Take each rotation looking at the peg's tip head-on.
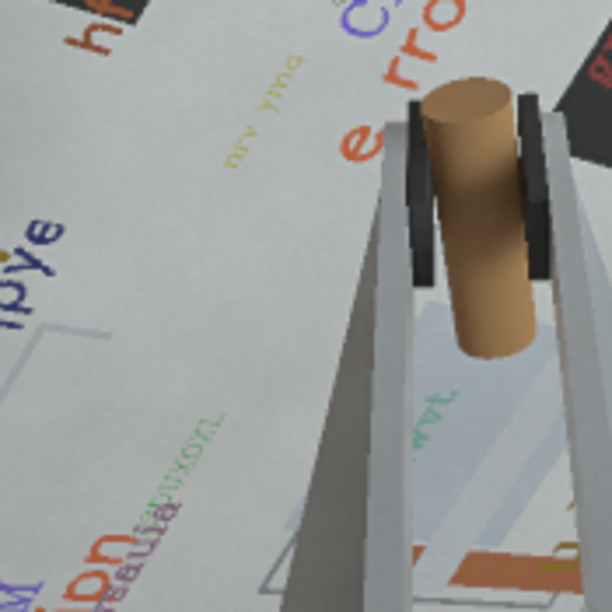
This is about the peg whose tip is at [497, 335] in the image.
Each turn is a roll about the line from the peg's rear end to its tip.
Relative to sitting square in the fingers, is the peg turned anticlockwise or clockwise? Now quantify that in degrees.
6 degrees clockwise
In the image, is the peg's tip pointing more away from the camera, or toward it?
Away
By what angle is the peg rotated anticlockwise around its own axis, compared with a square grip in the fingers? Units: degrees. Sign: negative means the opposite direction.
-6
